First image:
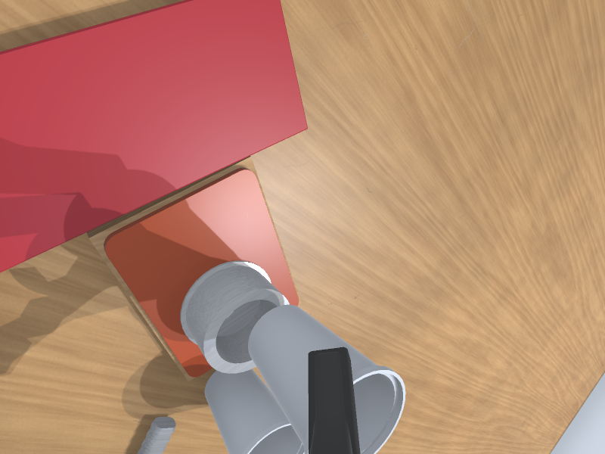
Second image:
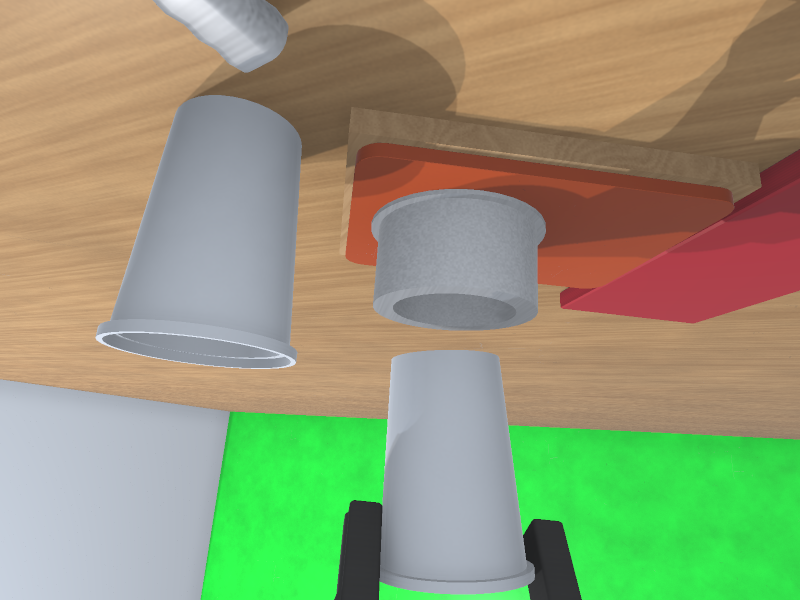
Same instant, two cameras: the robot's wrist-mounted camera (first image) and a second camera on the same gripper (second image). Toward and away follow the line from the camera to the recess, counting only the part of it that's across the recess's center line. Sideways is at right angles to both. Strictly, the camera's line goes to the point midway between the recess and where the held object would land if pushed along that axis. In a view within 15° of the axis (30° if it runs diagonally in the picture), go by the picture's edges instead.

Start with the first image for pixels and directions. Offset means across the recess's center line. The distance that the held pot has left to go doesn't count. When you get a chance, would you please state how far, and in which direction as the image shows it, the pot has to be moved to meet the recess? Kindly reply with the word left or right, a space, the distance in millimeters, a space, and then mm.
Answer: left 8 mm
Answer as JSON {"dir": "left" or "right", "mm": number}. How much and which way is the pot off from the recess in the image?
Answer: {"dir": "right", "mm": 8}
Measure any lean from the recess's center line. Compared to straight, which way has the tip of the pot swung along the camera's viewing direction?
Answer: Away from the camera
